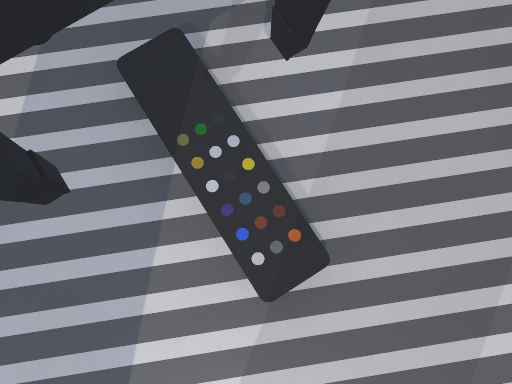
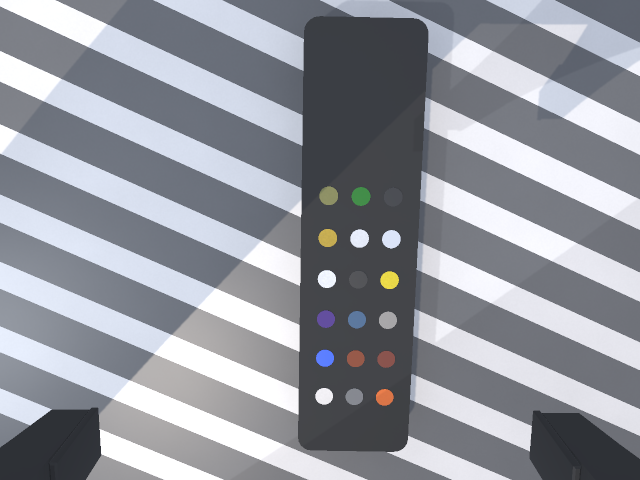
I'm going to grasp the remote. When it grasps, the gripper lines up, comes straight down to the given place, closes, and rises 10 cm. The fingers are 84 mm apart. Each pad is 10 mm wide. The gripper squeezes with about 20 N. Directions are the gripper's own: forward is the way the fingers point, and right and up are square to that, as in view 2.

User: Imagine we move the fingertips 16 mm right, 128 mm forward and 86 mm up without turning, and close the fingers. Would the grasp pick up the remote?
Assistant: Yes.

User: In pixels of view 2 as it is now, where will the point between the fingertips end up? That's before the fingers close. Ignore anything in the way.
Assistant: [362, 43]

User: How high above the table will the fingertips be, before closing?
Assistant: 11 mm
